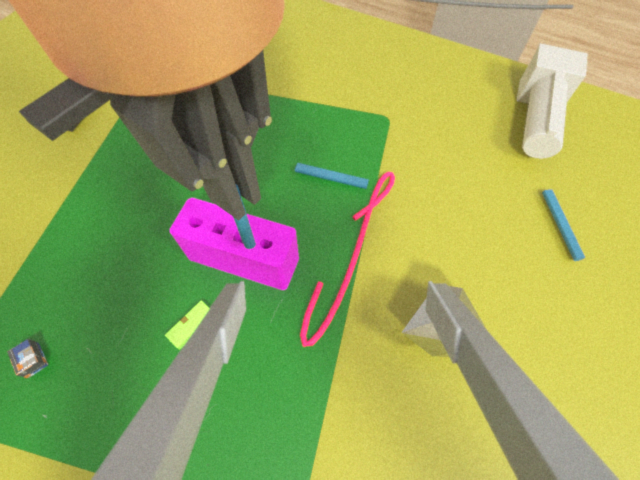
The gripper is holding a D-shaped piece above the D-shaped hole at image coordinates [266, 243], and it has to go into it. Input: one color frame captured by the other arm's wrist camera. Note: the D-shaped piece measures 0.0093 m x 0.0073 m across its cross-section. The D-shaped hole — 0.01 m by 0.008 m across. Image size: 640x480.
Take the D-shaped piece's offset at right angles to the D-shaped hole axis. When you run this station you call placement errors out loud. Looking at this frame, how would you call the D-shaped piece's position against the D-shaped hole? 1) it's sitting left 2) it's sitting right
1
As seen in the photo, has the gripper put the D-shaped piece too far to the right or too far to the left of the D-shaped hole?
It has put it too far to the left.
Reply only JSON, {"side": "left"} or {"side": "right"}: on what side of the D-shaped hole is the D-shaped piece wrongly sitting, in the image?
{"side": "left"}
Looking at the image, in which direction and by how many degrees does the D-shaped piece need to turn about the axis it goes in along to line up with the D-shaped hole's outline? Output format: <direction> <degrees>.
counterclockwise 19
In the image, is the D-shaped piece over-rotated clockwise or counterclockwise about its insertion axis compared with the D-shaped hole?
clockwise
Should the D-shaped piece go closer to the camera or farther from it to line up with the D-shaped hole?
Farther
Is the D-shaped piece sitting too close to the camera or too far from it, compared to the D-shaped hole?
Too close
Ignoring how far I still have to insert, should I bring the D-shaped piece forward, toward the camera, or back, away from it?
I should bring it back.
